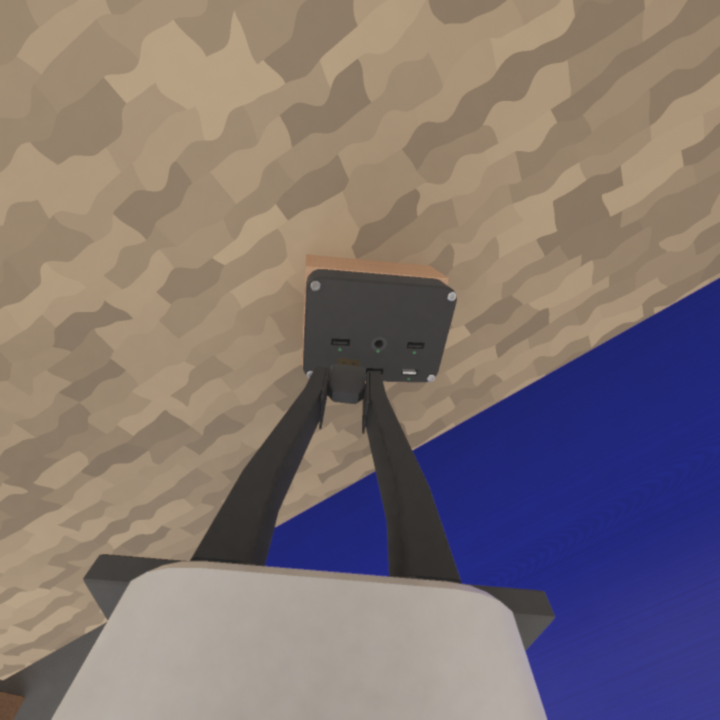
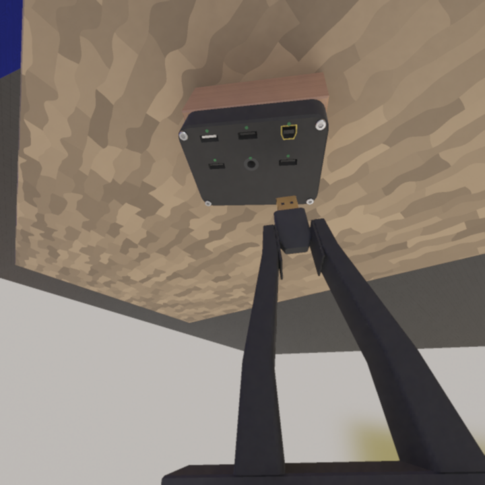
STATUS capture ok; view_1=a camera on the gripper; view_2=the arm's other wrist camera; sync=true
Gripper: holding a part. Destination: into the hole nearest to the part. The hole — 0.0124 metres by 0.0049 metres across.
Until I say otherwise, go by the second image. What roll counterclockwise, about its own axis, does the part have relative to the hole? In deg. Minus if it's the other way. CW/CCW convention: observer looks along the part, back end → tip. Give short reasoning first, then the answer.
Across its tip, its midline runs from [276, 200] to [295, 197]
Matched to the hole, that would run from [276, 200] to [295, 197]
So it's rolled about 0°
So: 0
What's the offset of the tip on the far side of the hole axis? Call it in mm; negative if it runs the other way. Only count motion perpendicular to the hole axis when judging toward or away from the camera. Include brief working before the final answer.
The second image: tip at [285, 199], hole at [288, 162]
The first image: tip at [348, 362], hole at [340, 342]
Let g be the gap along the axis, d the offset away from the second image's camera, and s the offset to the right in the second image
s ≈ -1.3 mm
In the second image it looks 21.3 mm out along the axis: 0.57 g + 0.82 d + 0.01 s = 21.3
In the first image it looks 12.1 mm out along the axis: 0.43 g - 0.87 d - 0.24 s = 12.1
Solving: g = 33.2 mm, d = 2.9 mm
So: 2.9
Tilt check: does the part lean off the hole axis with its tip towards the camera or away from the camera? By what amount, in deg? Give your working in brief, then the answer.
If it were straight, the part would be seen about 43° from end-on
It's seen about 46° from end-on
Its back end leans 46 - 43 = 3° away from the camera, so its tip points towards the camera
So: 3° towards
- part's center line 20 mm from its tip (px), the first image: [347, 379]
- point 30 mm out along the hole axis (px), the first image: [345, 364]
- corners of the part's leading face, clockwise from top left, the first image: [338, 357], [359, 360], [358, 367], [337, 364]
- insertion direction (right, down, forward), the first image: [-0.14, -0.47, 0.87]
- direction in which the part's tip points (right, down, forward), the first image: [0.01, -0.42, 0.91]
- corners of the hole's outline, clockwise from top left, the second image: [278, 159], [297, 158], [296, 165], [279, 165]
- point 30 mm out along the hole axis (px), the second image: [287, 191]
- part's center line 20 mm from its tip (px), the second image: [291, 224]
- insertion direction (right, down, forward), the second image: [0.12, -0.81, 0.57]
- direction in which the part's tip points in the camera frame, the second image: [-0.04, -0.83, 0.56]
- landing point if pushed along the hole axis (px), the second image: [286, 166]
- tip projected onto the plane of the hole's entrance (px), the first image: [343, 338]
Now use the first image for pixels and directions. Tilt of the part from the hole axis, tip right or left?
right
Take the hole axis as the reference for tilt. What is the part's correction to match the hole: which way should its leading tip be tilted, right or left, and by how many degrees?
Left, 8 degrees
